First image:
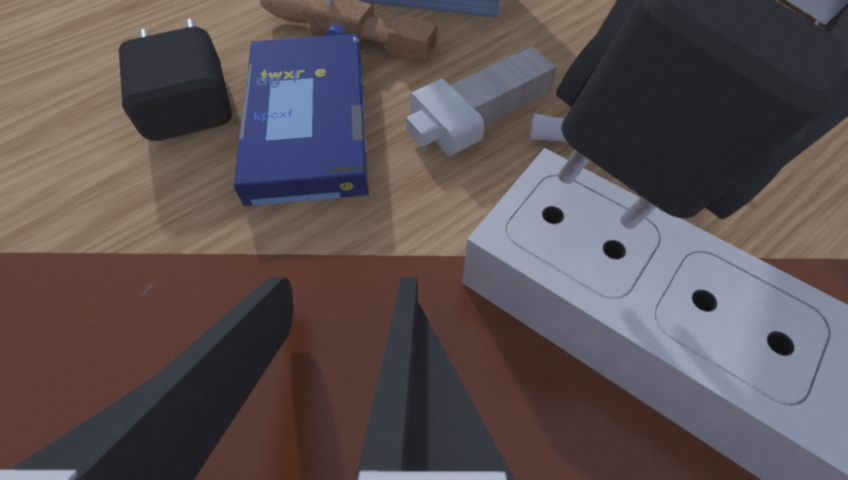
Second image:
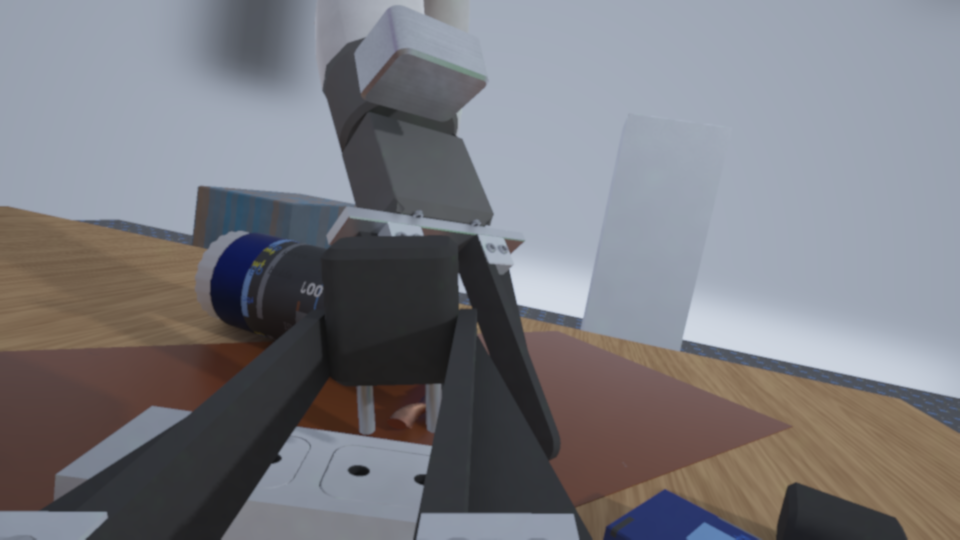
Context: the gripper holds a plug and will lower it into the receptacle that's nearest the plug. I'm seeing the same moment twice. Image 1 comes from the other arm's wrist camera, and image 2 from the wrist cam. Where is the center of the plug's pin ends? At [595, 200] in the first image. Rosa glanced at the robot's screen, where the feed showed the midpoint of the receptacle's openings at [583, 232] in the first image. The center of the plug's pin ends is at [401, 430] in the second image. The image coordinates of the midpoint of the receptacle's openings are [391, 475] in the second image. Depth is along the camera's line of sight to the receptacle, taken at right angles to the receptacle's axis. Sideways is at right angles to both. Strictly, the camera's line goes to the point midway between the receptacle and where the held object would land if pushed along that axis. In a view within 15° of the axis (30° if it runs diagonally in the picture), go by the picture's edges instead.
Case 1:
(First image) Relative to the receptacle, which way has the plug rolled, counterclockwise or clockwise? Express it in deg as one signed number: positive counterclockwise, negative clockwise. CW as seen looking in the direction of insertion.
0
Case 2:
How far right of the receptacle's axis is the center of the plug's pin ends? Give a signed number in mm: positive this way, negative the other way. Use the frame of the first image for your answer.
0
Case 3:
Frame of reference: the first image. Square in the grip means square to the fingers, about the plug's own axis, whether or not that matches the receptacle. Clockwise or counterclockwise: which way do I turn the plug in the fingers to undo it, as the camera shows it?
clockwise
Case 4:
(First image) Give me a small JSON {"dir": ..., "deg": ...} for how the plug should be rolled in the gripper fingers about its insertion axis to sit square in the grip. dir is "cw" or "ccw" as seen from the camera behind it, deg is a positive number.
{"dir": "cw", "deg": 3}
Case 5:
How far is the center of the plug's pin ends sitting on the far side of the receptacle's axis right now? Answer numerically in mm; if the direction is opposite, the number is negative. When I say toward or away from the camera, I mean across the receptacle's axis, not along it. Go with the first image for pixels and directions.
0
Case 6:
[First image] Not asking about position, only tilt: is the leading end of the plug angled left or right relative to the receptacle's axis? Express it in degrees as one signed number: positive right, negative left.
-12
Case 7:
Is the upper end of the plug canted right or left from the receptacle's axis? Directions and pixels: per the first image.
Right
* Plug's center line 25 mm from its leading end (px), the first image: [651, 136]
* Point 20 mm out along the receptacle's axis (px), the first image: [603, 187]
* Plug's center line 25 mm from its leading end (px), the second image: [397, 347]
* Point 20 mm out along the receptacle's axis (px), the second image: [402, 409]
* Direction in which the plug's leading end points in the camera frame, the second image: [0.01, 0.97, 0.23]
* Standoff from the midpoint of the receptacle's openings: 14 mm
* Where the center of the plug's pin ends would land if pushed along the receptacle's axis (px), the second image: [393, 475]
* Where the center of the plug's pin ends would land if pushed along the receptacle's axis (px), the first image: [581, 230]
